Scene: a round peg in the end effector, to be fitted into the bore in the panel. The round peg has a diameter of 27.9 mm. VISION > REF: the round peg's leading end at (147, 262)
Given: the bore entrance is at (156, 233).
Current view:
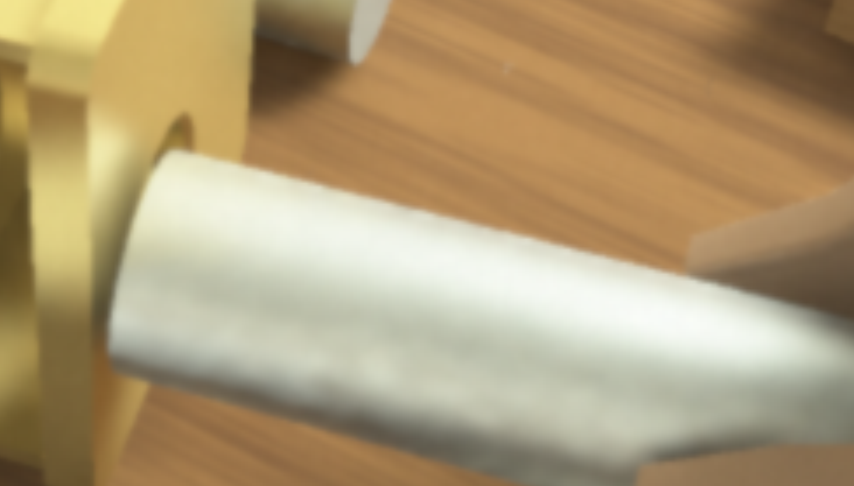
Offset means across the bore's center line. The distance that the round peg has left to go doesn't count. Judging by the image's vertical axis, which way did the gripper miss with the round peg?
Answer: Down

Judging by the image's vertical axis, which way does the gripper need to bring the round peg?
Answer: Up

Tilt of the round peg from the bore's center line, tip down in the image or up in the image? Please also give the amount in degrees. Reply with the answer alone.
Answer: 0 degrees

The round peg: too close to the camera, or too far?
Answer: Too close

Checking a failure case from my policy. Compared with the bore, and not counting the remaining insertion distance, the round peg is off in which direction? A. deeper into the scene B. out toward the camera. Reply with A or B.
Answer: B

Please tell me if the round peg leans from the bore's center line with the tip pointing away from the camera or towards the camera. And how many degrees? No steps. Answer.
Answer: 0 degrees

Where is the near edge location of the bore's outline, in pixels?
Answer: (133, 226)

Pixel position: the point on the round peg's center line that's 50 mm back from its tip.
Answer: (556, 369)

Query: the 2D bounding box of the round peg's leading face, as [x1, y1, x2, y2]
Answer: [109, 150, 182, 374]

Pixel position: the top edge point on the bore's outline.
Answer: (185, 121)

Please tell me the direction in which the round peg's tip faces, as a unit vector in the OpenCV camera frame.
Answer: [-0.95, -0.24, 0.19]

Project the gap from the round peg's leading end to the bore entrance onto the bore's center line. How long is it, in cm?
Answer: 0.23 cm

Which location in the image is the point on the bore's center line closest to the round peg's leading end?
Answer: (173, 238)

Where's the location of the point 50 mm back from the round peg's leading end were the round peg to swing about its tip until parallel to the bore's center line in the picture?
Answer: (556, 369)

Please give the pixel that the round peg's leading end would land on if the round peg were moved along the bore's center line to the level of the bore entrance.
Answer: (128, 257)
